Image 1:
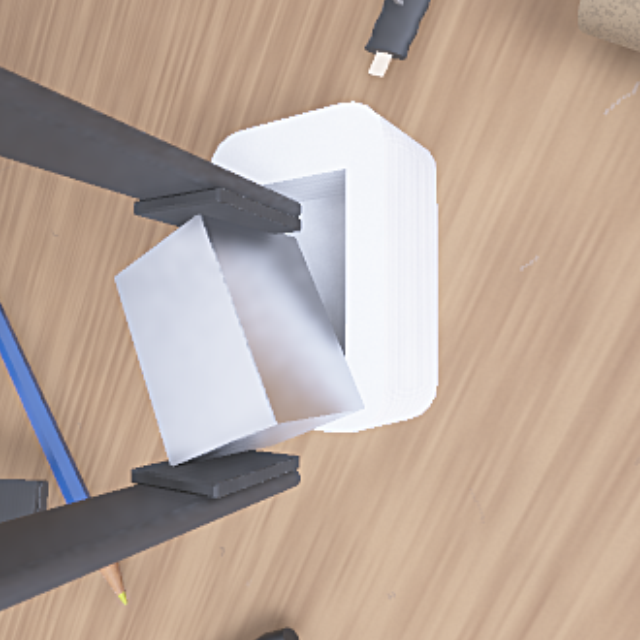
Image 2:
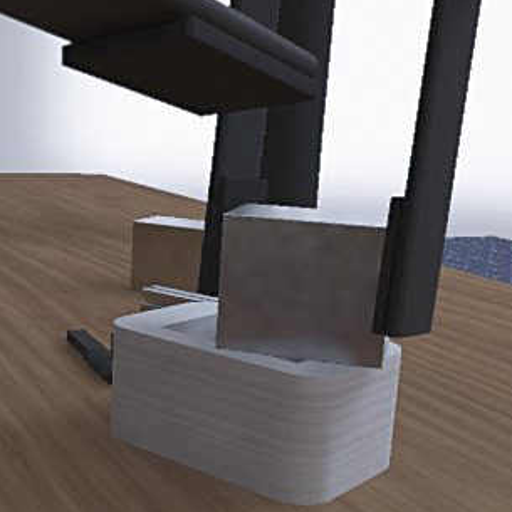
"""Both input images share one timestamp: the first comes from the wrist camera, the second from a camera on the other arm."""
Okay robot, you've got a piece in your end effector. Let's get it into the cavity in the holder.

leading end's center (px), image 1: [283, 343]
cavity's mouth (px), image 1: [286, 277]
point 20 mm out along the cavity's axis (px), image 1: [230, 267]
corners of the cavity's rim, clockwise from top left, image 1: [235, 190], [346, 168], [345, 377], [233, 372]
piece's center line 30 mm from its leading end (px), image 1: [192, 341]
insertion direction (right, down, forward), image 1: [0.64, 0.03, 0.77]
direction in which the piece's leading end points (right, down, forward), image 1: [0.64, 0.03, 0.77]
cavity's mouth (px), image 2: [257, 334]
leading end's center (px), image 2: [304, 346]
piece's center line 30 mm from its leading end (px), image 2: [314, 223]
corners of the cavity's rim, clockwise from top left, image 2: [159, 326], [225, 311], [359, 343], [297, 363]
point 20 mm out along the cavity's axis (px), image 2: [263, 256]
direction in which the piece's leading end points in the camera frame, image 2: [-0.05, 0.97, 0.23]
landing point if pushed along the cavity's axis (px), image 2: [304, 347]
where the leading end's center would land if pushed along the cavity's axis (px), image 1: [283, 343]
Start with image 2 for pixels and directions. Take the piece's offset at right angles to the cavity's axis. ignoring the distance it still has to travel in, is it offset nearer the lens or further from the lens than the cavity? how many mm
nearer the lens, 8 mm
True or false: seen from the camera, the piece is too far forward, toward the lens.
True
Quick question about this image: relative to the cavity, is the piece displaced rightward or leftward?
It's displaced rightward.
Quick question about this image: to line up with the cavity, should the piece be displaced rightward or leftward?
It should be displaced leftward.
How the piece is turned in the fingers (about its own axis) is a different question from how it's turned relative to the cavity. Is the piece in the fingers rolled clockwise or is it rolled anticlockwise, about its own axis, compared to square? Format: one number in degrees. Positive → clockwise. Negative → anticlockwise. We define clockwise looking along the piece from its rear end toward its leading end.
-24.2
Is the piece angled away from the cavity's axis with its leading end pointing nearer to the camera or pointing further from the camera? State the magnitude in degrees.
0.0°
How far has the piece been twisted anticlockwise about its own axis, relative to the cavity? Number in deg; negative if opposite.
+24.2
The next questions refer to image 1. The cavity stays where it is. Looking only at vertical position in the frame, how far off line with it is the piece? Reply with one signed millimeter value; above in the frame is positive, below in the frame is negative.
-14 mm
